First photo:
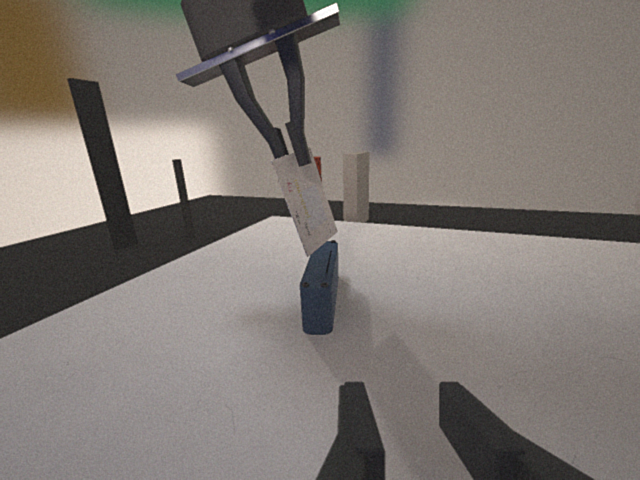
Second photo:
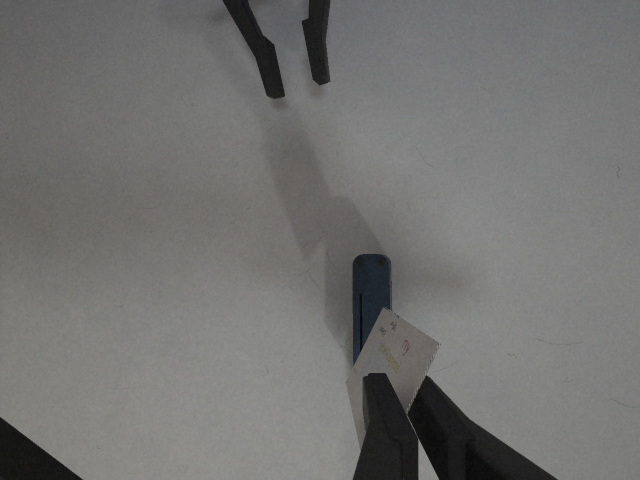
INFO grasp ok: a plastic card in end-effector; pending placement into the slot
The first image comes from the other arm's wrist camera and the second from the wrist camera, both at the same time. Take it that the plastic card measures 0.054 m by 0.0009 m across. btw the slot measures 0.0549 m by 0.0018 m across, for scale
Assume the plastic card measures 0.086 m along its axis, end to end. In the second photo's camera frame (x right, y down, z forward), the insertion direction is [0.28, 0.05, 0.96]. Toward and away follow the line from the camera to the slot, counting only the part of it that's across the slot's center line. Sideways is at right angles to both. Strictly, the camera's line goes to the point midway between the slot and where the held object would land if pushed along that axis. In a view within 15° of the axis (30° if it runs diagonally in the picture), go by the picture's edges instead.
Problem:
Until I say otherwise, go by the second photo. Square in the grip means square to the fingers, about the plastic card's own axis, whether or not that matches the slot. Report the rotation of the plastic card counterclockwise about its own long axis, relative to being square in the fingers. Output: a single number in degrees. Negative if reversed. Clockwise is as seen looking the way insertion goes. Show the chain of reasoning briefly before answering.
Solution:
Across its tip, its midline runs from [347, 380] to [383, 308]
Square in the fingers, that would run from [365, 385] to [364, 303]
So it's rolled about 28° clockwise
Answer: -28
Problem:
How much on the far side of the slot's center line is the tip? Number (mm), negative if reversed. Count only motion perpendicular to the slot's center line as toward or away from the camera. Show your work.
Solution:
The second photo: tip at [365, 343], slot at [361, 332]
The first photo: tip at [323, 243], slot at [329, 261]
Let g be the gap along the axis, d the offset away from the second photo's camera, and s the offset to the right in the second photo
s ≈ 5.5 mm
In the second photo it looks 4.6 mm out along the axis: 0.29 g + 0.96 d - 0.04 s = 4.6
In the first photo it looks 16.3 mm out along the axis: 0.92 g + 0.33 d + 0.2 s = 16.3
Solving: g = 16.5 mm, d = 0.0 mm
Answer: 0.0
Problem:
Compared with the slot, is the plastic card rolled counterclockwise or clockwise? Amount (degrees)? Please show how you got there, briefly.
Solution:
Across its tip, its midline runs from [347, 380] to [383, 308]
Matched to the slot, that would run from [365, 385] to [364, 303]
So it's rolled about 28° clockwise
Answer: Clockwise, 28°
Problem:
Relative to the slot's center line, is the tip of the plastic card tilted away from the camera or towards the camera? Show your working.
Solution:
Tip at [365, 343]
30 mm back along its center line: [374, 359]
If it were straight, that would be at [358, 360]
The difference has a component of 7.6 px towards the camera
At about 1.8 px/mm, that's 7.6 / 1.8 = 4.2 mm
Its back end leans asin(4.2 / 30) = 8° that way, so its tip points away from the camera
Answer: Away
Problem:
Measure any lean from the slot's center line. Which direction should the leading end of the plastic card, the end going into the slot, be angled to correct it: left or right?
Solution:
right
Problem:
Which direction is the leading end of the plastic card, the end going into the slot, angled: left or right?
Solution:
left
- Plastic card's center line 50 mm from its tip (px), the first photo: [305, 193]
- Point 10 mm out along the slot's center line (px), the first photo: [328, 251]
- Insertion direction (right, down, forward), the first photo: [0.04, 0.95, 0.32]
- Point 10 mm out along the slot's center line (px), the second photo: [359, 336]
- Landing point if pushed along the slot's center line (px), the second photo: [368, 336]
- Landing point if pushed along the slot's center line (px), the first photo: [324, 260]
